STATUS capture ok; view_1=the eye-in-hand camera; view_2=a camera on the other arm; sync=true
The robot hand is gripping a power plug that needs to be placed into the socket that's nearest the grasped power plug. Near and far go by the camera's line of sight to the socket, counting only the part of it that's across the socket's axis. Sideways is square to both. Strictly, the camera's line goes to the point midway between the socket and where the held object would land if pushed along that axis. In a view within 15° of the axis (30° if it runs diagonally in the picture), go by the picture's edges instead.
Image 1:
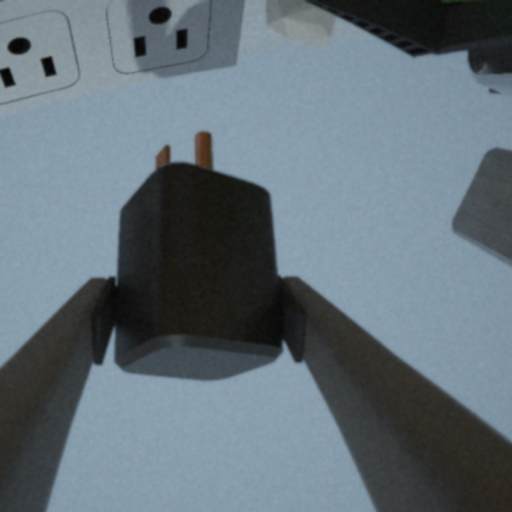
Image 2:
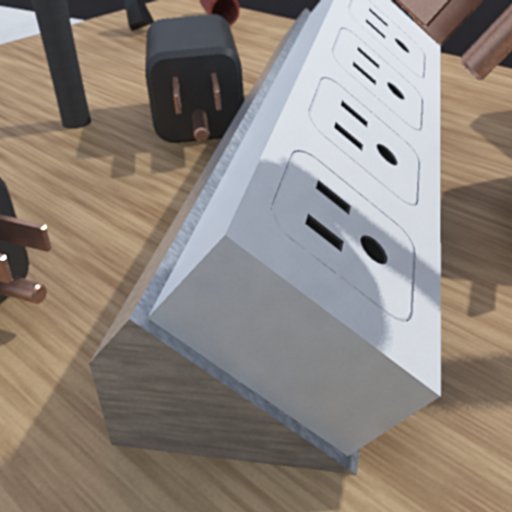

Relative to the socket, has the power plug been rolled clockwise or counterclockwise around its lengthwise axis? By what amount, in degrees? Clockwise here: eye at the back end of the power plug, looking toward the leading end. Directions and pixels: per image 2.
clockwise, 28°
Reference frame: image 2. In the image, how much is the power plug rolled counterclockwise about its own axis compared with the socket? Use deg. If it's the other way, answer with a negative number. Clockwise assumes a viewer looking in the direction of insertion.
-28
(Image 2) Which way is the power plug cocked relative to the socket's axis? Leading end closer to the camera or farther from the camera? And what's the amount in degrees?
closer, 14°
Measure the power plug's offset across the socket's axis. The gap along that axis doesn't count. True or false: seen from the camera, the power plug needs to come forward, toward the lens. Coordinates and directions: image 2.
False
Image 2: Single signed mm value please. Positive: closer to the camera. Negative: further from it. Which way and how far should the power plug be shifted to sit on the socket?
-3.6
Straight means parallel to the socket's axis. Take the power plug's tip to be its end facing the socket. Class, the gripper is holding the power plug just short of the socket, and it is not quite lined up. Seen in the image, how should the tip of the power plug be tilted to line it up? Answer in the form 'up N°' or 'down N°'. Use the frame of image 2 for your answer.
up 3°
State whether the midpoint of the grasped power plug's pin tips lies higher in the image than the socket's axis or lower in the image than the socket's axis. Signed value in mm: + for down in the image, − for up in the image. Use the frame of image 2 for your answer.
-11.6
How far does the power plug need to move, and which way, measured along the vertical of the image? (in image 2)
11.6 mm toward the bottom
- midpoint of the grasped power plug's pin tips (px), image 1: (192, 146)
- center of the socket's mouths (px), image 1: (160, 30)
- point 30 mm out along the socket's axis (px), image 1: (187, 105)
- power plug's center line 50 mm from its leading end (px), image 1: (195, 323)
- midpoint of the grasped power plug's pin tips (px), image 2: (441, 46)
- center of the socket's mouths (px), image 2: (350, 230)
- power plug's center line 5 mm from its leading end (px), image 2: (465, 19)
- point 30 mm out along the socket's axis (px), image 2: (473, 118)
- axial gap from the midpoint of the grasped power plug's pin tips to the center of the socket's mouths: 35.0 mm
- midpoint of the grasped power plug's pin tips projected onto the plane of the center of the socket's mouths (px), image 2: (299, 191)
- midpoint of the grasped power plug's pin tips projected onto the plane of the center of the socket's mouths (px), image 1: (162, 58)
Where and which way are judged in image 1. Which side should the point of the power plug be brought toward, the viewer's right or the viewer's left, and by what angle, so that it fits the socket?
The viewer's left, 14°
